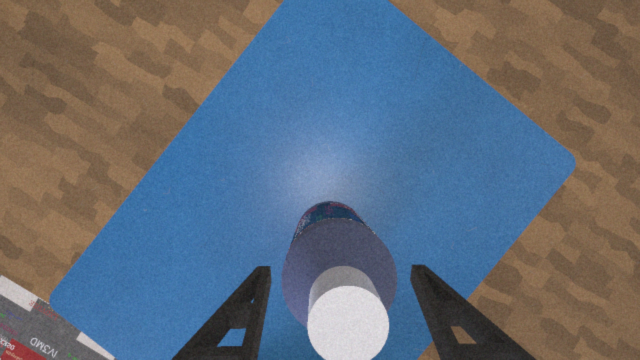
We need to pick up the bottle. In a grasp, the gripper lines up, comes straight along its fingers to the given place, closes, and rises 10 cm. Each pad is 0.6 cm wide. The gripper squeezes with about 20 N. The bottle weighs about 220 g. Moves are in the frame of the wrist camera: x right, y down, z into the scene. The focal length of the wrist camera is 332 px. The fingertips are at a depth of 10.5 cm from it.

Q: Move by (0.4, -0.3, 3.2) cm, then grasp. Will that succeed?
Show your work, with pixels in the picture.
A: Open fingertips: (293, 244) and (400, 243)
Their height above the table: 13.3 cm
Way in: clear.
The fingers overlap it by 2.5 cm from their tips.
They meet a corner or a slope.
That's too steep for friction to hold.
Answer: No

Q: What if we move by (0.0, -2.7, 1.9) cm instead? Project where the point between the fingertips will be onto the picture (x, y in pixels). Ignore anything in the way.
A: (337, 186)

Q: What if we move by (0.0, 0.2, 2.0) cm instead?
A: (337, 264)
